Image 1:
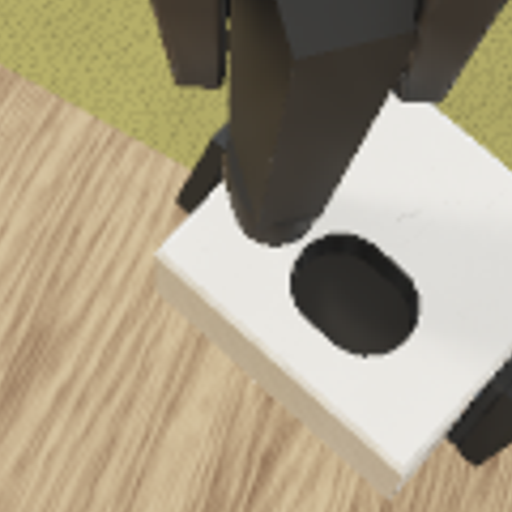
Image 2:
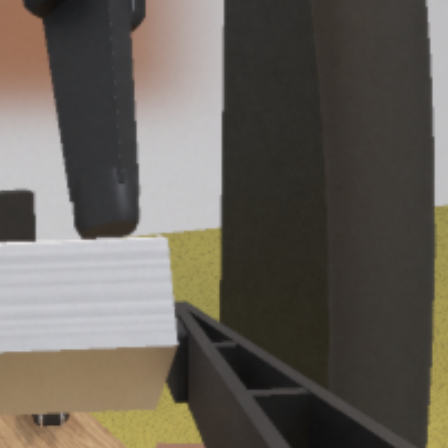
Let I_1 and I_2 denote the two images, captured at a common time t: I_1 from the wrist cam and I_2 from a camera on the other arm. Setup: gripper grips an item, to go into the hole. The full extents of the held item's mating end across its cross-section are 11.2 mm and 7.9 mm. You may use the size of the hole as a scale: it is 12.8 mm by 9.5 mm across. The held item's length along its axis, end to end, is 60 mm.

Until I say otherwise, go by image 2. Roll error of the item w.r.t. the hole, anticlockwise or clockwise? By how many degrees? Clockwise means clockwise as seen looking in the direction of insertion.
33 deg clockwise

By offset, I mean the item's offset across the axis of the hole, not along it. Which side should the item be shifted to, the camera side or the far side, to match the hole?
The camera side, 1.3 mm.

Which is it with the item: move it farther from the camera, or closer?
Move it closer to the camera, 1.3 mm.

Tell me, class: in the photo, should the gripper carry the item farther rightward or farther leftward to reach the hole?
It should carry it farther leftward.

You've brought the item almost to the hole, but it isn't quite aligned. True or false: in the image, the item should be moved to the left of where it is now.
True

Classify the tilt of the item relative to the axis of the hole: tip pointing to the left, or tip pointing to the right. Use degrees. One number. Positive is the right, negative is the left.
2

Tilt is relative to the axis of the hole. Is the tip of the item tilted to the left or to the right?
The tip is tilted to the right.
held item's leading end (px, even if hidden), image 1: (268, 194)
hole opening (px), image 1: (354, 294)
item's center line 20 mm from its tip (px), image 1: (284, 127)
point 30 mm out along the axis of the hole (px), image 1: (379, 206)
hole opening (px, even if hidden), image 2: (43, 296)
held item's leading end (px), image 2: (108, 232)
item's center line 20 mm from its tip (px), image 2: (97, 126)
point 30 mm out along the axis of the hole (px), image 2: (37, 133)
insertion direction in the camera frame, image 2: [0.04, 0.92, -0.39]
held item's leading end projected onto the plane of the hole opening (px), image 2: (112, 296)
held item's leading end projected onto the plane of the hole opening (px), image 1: (265, 227)

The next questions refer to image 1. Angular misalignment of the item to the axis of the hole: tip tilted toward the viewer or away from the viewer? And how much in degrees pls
0 deg

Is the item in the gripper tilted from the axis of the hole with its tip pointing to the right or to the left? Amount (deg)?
2 deg left

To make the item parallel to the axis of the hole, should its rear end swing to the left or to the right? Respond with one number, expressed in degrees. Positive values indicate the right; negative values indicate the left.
-2
